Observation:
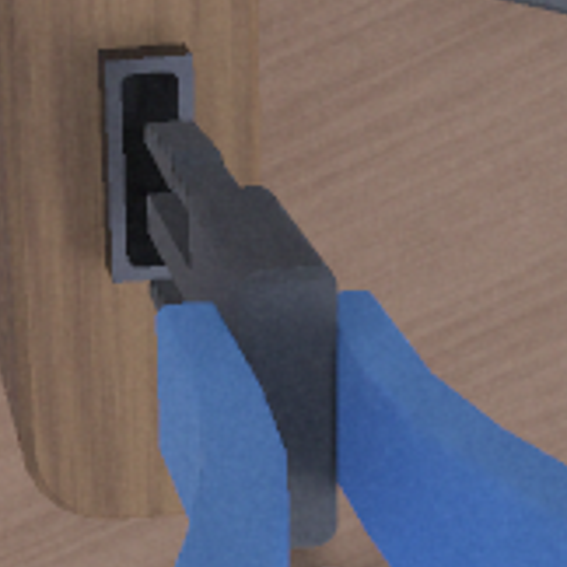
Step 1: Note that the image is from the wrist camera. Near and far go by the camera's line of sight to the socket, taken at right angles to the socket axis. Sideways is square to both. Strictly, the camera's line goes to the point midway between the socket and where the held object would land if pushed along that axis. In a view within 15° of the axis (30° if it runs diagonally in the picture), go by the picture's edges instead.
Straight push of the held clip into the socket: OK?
Yes. It's lined up and straight, so guide it straight in.
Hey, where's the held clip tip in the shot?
[171, 210]
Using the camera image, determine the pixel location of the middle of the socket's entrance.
[152, 171]
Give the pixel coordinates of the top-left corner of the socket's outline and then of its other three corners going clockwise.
[120, 74], [178, 70], [183, 264], [127, 268]
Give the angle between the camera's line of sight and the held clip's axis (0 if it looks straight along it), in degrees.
25
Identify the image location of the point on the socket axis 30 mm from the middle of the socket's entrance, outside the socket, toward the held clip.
[208, 267]
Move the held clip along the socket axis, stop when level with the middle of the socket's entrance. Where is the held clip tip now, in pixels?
[150, 173]
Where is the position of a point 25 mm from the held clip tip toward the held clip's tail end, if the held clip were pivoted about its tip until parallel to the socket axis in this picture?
[222, 298]
